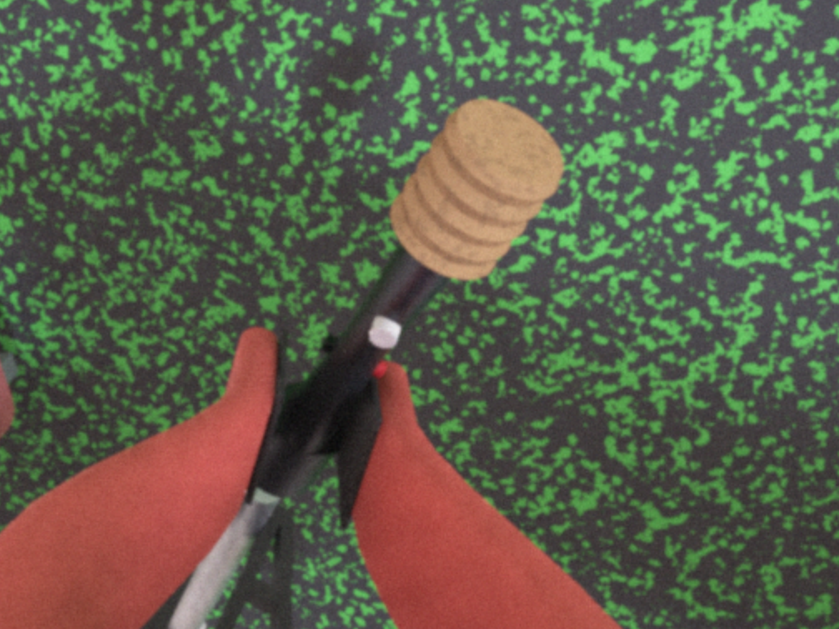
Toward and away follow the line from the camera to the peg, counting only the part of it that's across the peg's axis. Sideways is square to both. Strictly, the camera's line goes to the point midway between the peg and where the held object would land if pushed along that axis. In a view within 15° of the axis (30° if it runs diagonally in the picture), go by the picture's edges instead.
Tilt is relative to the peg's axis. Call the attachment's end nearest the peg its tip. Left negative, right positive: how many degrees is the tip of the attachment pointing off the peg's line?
-4°
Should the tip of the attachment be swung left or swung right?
It should be swung right.
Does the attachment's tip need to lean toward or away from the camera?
It needs to lean away from the camera.
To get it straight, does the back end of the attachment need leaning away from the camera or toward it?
Toward the camera
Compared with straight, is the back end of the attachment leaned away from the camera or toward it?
Away from the camera
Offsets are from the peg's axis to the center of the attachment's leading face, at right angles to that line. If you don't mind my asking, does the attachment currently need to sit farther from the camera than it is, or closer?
farther
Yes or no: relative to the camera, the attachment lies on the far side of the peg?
No
